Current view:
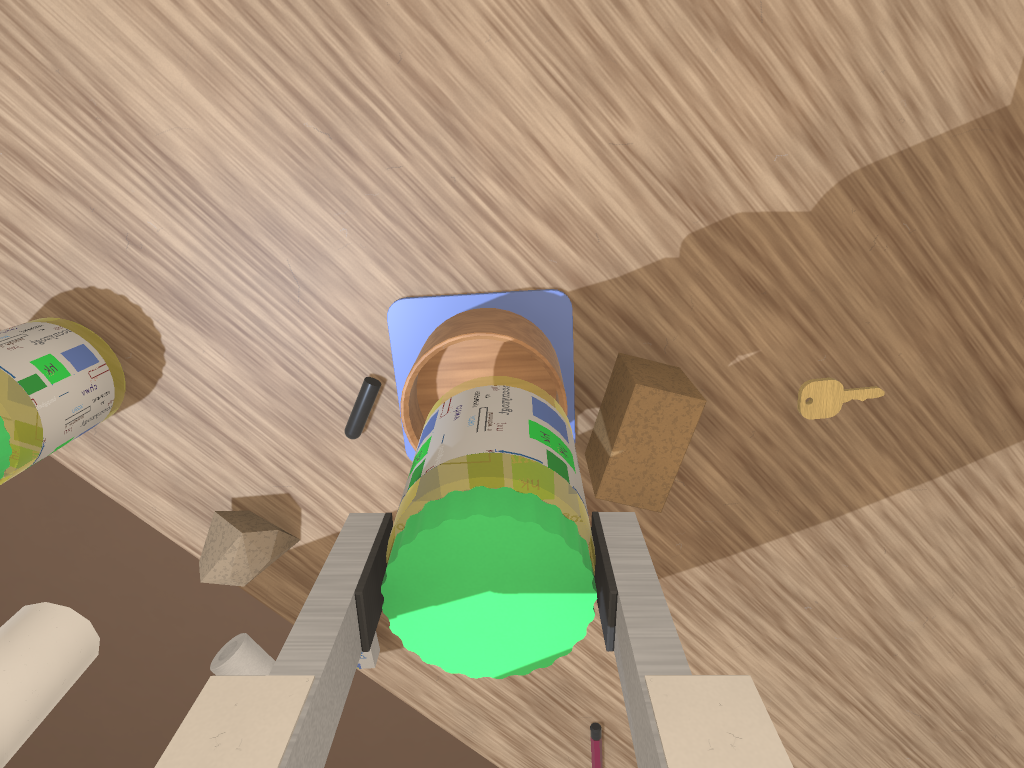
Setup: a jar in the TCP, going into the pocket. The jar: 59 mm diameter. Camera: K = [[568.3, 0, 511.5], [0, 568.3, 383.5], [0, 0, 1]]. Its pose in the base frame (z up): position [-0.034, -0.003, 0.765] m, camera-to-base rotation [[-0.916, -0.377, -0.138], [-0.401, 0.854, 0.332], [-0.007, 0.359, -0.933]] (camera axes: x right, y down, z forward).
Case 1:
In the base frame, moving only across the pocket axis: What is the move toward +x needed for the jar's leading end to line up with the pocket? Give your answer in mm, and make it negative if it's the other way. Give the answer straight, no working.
6

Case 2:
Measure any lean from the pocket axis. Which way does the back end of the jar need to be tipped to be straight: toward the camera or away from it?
The back end needs to be tipped toward the camera.

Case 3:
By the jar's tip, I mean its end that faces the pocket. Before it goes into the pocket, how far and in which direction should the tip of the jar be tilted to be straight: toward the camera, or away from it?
2.7° away from the camera

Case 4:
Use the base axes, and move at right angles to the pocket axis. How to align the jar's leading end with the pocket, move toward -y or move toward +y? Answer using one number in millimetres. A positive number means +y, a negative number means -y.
3

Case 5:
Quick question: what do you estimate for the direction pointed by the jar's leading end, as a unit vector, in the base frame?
[0.02, -0.04, -1.00]

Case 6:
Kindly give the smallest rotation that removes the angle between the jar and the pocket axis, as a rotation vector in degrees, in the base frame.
[2, 1, 0]

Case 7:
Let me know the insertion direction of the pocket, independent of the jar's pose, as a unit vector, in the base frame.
[0.00, 0.00, -1.00]

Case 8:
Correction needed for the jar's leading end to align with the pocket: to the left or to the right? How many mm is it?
7 mm left

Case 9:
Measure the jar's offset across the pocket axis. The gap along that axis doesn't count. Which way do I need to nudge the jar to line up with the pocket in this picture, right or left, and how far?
Left, 7 mm

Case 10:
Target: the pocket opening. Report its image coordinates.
(483, 413)

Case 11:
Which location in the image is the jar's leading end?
(497, 442)

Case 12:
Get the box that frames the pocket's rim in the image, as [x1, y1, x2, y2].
[407, 340, 559, 479]

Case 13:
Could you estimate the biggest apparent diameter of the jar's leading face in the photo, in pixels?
139

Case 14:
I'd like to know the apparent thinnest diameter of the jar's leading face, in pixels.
121

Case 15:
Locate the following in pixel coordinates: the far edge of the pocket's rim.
(477, 479)

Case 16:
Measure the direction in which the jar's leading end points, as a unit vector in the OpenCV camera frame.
[0.00, -0.40, 0.91]

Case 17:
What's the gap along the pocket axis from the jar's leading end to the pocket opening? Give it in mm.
28 mm

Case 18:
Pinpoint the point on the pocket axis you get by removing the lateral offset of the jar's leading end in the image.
(480, 442)

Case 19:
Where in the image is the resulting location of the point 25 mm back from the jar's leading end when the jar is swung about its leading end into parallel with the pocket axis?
(495, 474)

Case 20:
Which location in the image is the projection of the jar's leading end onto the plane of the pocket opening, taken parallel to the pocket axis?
(499, 413)
